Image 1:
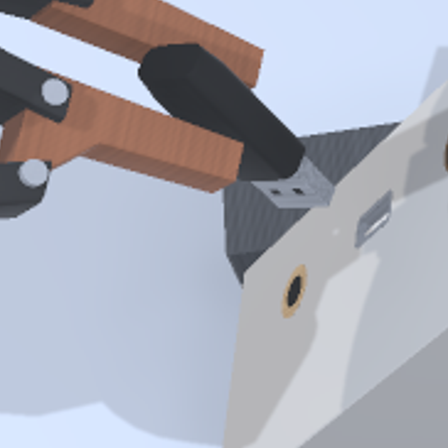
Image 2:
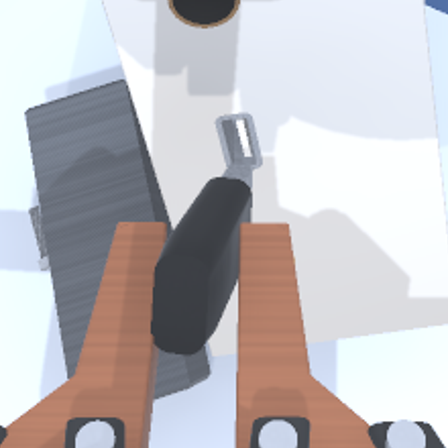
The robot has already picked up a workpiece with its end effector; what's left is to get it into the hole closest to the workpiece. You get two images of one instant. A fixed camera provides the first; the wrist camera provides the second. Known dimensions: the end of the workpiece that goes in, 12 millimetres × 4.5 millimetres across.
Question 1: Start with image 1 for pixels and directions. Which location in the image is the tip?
[308, 198]

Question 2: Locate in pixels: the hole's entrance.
[373, 219]

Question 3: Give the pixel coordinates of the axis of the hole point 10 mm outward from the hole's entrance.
[326, 203]

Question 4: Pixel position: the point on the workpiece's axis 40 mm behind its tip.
[182, 75]

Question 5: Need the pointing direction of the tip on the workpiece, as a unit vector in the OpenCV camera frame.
[0.42, 0.51, 0.75]

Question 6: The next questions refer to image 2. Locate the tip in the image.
[239, 197]

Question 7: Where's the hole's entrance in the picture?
[239, 142]

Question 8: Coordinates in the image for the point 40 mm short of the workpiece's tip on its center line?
[187, 291]

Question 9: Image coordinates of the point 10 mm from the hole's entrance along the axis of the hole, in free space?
[239, 181]

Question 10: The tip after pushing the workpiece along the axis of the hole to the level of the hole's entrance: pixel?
[239, 143]

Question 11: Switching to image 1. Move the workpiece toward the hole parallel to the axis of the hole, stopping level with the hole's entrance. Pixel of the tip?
[373, 220]

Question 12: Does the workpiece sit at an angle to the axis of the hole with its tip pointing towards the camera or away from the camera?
Away

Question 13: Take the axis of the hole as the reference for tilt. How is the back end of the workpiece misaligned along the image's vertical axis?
Tilted up

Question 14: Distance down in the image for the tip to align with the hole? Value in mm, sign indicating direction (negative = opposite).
0

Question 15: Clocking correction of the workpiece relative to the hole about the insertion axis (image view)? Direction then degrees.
CCW 11 deg

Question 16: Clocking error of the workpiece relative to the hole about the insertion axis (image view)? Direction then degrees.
CW 11 deg
